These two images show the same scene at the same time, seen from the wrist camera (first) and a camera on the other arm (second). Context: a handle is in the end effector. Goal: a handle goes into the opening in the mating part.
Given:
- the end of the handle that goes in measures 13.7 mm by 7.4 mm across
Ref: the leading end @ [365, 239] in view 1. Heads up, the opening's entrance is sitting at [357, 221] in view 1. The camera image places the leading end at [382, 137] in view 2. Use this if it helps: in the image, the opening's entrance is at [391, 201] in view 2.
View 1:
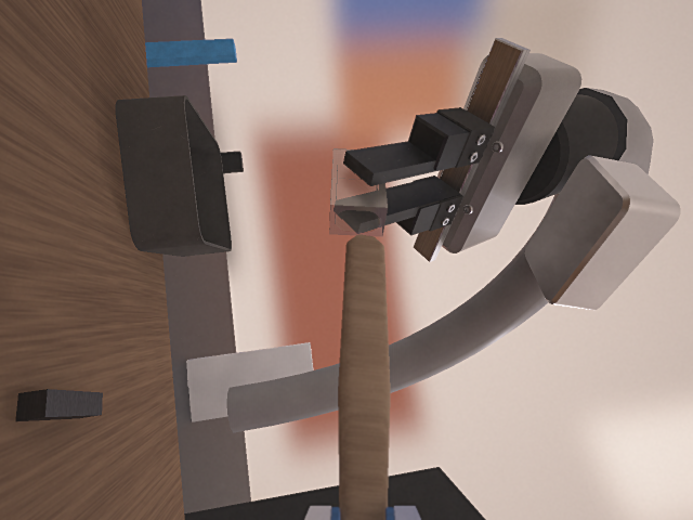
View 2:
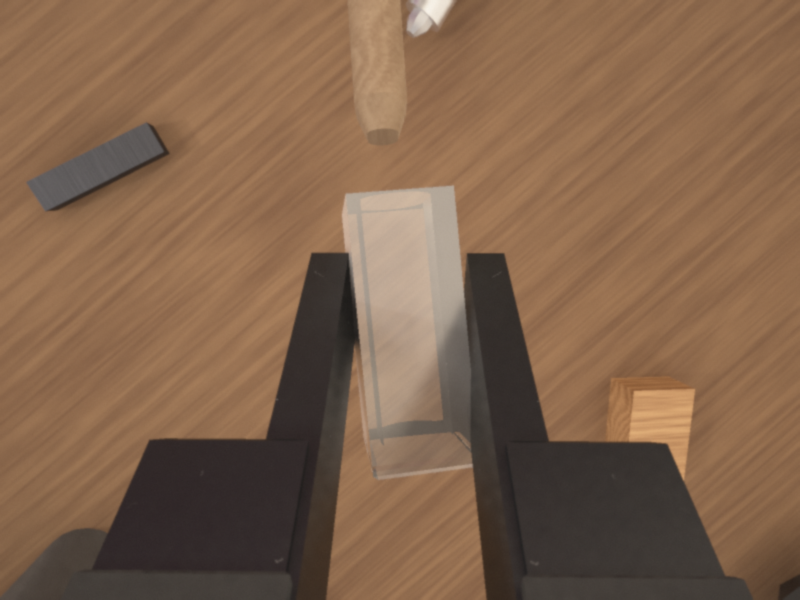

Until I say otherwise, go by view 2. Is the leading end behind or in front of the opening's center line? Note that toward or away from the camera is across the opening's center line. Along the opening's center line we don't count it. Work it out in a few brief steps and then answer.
View 2: leading end at [382, 137], opening at [391, 201]
View 1: leading end at [365, 239], opening at [357, 221]
Let g be the gap along the axis, d the offset away from view 2's camera, and s the offset to the right in view 2
s ≈ -0.4 mm
In view 2 it looks 9.3 mm out along the axis: 0.99 g - 0.14 d = 9.3
In view 1 it looks 2.7 mm across the axis (right is positive): -0.98 d + 0.21 s = 2.7
Solving: g = 9.0 mm, d = -2.8 mm
Answer: In front
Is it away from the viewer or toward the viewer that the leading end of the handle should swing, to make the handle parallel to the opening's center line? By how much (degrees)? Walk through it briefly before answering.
Leading end at [382, 137]
10 mm back along its center line: [378, 68]
If it were straight, that would be at [376, 67]
The difference has a component of 0.9 px away from the viewer
At about 2.61 px/mm, that's 0.9 / 2.61 = 0.3 mm
Its rear end leans asin(0.3 / 10) = 2° that way, so its leading end points toward the viewer
Answer: Away, 2 deg
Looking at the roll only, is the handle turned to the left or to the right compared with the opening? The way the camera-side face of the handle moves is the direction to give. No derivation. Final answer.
Left
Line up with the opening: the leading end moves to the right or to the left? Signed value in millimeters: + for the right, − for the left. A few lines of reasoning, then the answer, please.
Leading end at [382, 137], opening at [391, 201]
Gap along the axis ≈ 9.0 mm
Pushed straight in, it lands at [388, 199]
Its miss has a component of 2.8 px to the left
Scale that way ≈ 6.79 px/mm
Offset = 2.8 / 6.79 = 0.4 mm
Answer: 0.4
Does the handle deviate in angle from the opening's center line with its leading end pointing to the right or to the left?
Left
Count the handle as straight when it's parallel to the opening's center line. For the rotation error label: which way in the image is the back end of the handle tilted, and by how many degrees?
Right, 2°
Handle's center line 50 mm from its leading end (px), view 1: [364, 362]
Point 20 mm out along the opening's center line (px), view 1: [358, 260]
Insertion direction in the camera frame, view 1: [0.00, -0.74, 0.67]
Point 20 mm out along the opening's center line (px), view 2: [379, 67]
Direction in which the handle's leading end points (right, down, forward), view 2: [0.07, 1.00, -0.01]
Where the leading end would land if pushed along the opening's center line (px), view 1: [364, 223]
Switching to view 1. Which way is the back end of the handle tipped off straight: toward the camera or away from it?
The back end is tipped toward the camera.
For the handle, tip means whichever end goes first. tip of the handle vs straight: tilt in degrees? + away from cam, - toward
+2°
